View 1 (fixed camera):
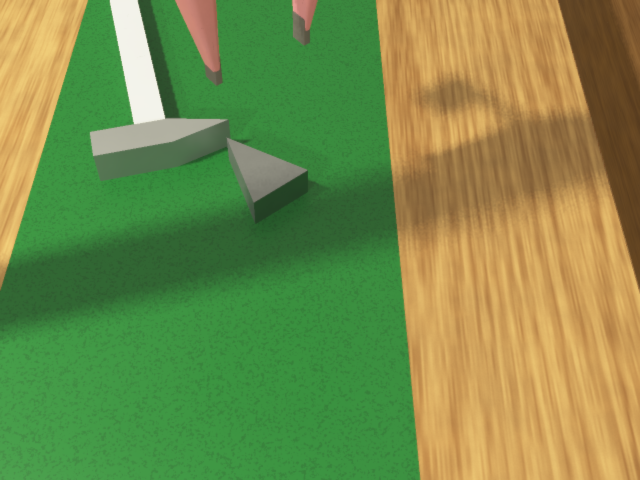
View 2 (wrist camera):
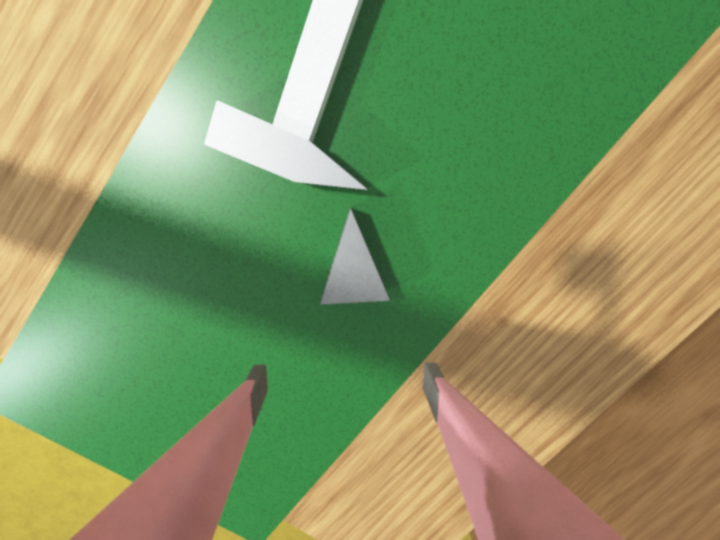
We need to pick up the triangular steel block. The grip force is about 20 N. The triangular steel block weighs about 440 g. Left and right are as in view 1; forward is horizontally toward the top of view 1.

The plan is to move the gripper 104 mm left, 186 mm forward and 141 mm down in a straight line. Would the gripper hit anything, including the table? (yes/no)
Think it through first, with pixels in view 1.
Path of the gripper's tip: [259, 59] to [169, 57]
Height above the table: 150 mm to 9 mm
After 231 mm, a finger hits the hammer at [140, 67].
Answer: yes
